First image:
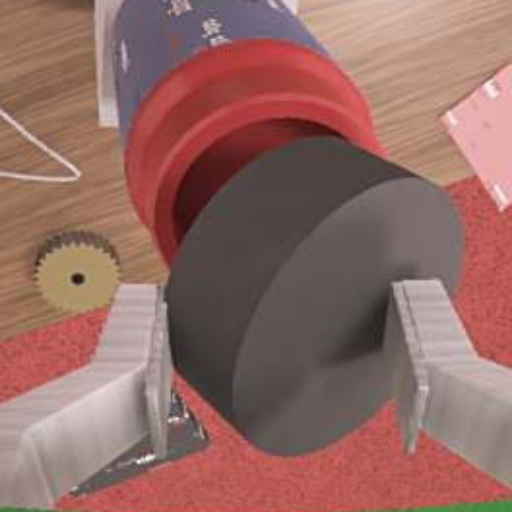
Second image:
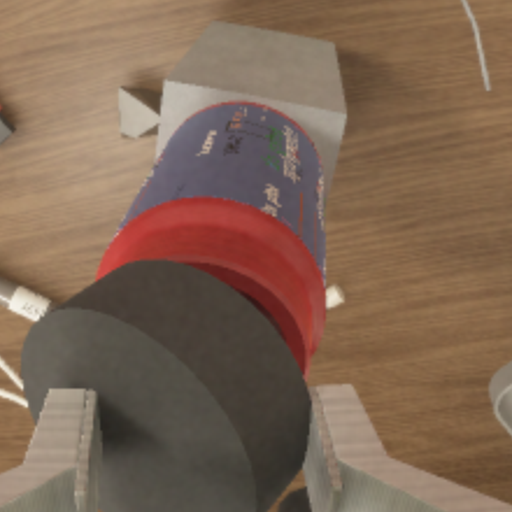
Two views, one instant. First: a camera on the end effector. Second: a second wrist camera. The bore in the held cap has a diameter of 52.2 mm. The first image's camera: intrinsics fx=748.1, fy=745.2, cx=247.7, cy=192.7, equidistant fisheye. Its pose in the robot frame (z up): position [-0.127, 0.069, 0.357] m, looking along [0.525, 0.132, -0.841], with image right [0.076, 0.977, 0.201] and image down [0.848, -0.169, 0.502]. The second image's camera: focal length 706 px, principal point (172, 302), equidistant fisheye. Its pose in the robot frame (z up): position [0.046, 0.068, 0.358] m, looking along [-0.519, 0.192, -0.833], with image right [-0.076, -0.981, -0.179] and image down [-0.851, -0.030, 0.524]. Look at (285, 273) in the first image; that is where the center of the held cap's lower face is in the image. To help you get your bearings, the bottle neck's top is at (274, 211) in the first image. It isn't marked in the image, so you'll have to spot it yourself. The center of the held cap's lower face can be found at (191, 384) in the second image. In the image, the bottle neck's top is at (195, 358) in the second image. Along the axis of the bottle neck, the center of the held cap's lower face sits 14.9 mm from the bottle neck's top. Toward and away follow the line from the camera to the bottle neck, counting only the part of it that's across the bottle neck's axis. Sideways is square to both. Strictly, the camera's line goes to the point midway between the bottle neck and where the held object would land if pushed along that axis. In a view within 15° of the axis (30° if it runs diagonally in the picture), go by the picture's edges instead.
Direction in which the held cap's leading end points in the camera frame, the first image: [-0.61, -0.38, 0.69]
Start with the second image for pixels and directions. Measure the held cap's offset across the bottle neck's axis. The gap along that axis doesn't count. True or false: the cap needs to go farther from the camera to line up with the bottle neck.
True
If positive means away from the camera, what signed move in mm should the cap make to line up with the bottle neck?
+5 mm
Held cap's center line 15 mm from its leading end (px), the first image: (340, 312)
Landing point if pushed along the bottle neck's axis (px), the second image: (202, 342)
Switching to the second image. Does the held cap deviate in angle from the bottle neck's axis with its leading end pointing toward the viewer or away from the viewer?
Toward
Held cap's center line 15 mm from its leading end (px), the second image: (145, 426)
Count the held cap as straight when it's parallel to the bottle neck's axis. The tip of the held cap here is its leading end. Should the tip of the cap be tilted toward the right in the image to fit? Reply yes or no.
no
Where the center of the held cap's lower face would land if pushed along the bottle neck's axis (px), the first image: (267, 230)
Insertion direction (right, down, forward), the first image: [-0.20, -0.50, 0.84]
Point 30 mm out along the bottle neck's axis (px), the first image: (315, 303)
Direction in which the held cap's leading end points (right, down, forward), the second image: [0.59, -0.45, 0.67]
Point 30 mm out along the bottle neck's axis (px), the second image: (171, 452)
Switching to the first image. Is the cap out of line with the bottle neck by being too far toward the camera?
No
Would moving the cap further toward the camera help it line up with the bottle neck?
Yes
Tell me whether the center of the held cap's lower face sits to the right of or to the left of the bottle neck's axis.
Left
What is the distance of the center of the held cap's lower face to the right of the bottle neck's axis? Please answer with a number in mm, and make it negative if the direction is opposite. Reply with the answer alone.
-3
